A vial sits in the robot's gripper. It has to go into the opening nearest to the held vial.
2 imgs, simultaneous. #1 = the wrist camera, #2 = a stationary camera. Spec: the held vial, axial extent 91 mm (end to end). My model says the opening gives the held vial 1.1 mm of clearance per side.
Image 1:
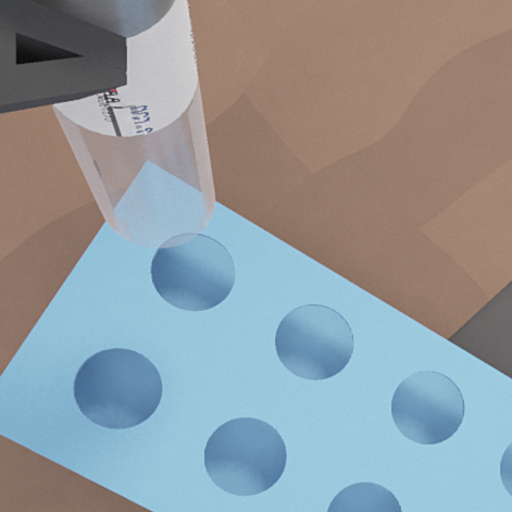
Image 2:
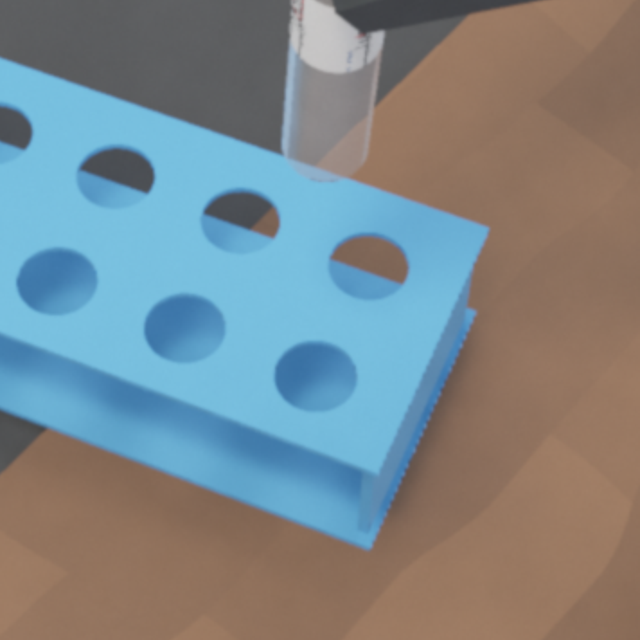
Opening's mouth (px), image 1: (193, 272)
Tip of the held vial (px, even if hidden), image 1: (157, 198)
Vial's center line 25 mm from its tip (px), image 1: (139, 134)
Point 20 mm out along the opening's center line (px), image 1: (188, 255)
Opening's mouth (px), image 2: (315, 376)
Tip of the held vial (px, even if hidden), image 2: (324, 147)
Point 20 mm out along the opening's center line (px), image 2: (317, 333)
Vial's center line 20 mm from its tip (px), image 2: (330, 98)
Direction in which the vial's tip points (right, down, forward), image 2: [-0.01, 0.43, 0.90]
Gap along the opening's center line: 8.9 cm
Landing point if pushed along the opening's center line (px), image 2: (314, 357)
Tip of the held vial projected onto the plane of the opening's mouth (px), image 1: (192, 292)
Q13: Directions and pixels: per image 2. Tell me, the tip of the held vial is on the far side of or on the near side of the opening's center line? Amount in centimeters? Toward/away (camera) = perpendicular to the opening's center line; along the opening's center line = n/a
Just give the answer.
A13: 0.5 cm to the far side
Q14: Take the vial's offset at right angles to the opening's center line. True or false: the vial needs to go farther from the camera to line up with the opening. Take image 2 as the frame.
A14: False
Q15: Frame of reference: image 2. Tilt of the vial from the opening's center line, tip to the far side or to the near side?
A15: Far side
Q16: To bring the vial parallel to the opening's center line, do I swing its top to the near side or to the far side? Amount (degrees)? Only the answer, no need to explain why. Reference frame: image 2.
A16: 5° to the far side
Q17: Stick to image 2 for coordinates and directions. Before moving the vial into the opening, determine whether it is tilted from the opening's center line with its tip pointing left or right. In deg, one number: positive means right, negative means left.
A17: -2
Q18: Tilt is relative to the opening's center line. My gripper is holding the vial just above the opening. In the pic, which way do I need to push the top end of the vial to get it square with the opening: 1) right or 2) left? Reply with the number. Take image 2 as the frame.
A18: 2
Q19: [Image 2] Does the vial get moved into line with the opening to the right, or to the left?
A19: right
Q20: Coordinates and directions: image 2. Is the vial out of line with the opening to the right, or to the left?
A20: left
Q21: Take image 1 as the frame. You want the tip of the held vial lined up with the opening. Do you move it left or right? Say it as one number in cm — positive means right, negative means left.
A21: 0.0
